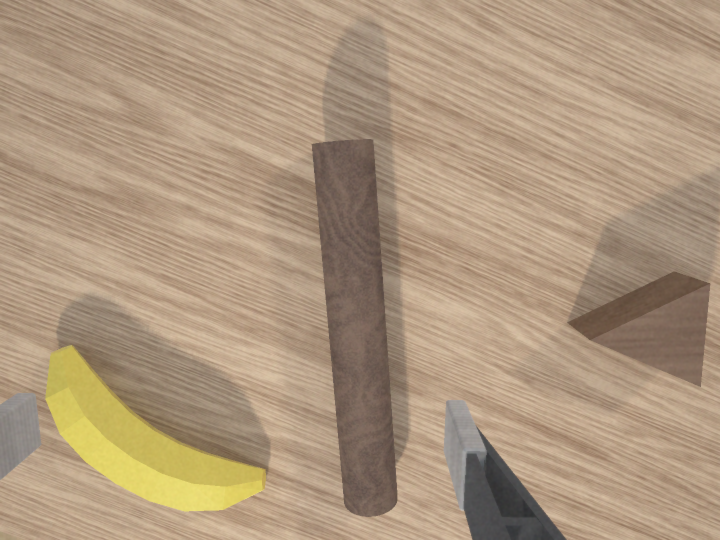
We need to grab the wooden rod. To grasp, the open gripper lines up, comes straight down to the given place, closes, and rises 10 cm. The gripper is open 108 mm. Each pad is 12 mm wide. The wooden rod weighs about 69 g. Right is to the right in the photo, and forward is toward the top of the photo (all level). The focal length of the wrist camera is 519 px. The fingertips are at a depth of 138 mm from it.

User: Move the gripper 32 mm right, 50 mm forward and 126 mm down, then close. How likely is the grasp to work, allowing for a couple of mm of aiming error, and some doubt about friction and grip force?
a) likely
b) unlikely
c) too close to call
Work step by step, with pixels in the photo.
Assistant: Open fingertips: (252, 201) and (475, 204)
Their height above the table: 6 mm
Way in: clear.
The fingers overlap it by 23 mm from their tips.
Width at the pads: 28 mm
Once gripped, the pads press on it head-on.
Weight: about 69 g
Center of mass: (357, 332), 63 mm horizontally from the middle of where it's gripped
The pads can hold that.
Answer: a
